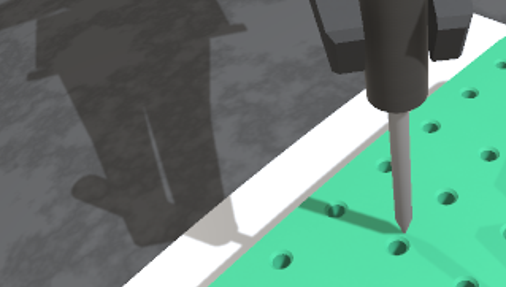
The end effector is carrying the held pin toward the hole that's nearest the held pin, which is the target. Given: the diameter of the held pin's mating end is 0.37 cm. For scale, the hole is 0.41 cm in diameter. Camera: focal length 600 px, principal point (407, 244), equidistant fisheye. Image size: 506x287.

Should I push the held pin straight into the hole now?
Not yet. Tilt the held pin's top 3° away from the viewer, pivoting on its leading end. Move the held pin 1.8 mm to the left and 3.3 mm toward the viewer. Then guide it straight in.
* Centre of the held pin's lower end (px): (404, 232)
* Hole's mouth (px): (397, 245)
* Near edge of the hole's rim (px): (397, 253)
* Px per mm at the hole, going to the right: 4.6
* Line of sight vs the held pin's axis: 37°
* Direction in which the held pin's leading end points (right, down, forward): [0.03, 0.58, 0.81]
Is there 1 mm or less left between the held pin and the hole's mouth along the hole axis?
Yes
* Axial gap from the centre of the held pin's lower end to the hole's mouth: 0.2 mm
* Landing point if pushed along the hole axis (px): (404, 233)
